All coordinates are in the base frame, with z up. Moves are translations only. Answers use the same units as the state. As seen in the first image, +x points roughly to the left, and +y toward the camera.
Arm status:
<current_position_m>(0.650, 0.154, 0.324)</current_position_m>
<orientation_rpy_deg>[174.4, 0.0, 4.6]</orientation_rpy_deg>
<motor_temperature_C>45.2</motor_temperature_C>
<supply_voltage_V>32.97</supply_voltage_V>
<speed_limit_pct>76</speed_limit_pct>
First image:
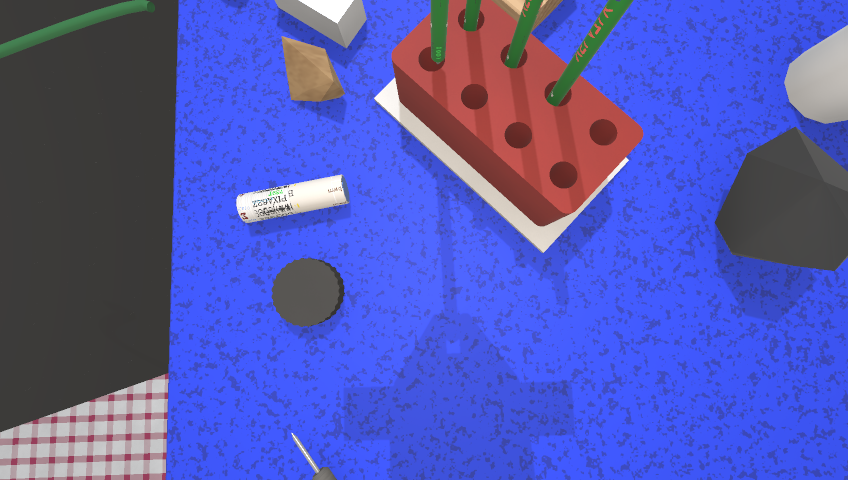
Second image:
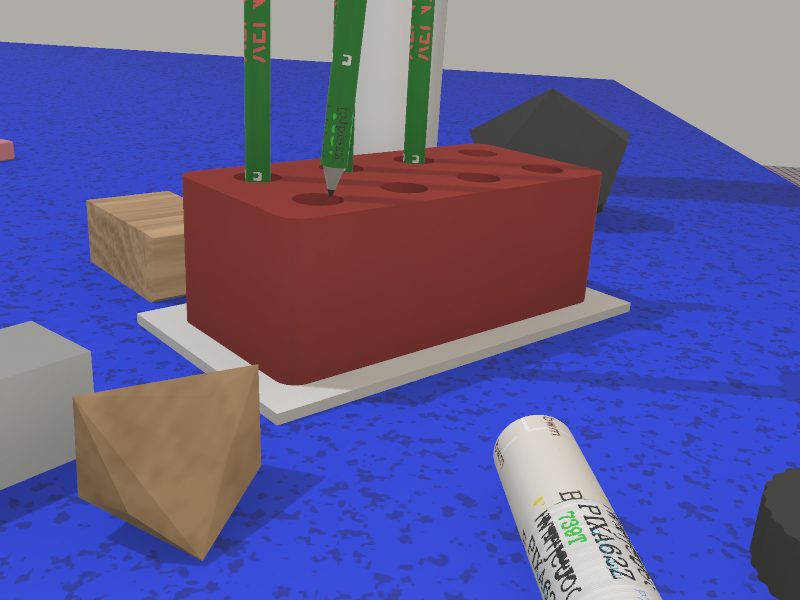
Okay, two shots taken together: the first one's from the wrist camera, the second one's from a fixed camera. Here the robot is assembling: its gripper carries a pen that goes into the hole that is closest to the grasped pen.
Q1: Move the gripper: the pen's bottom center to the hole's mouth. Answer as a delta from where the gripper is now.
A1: (0.003, -0.003, 0.000)
